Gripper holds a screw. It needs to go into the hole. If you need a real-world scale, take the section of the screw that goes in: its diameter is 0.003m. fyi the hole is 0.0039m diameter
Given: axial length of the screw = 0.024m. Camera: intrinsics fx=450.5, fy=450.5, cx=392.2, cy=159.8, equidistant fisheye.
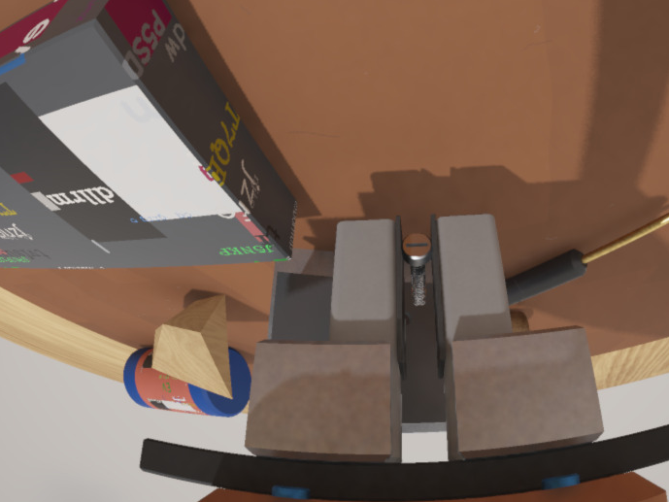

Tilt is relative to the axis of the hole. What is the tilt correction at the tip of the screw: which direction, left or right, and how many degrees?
Left, 16°

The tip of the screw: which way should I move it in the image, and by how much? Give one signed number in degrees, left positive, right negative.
16°

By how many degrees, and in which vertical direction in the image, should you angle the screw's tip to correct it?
6° up

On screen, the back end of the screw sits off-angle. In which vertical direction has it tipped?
Up

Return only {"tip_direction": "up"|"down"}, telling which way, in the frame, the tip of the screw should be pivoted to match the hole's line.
{"tip_direction": "up"}
